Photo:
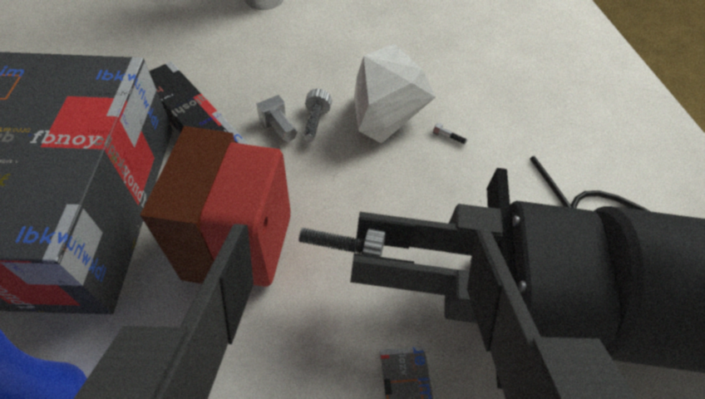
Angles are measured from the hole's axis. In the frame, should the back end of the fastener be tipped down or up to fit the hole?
up
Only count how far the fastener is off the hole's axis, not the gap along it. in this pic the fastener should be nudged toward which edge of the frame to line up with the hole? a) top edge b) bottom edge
a
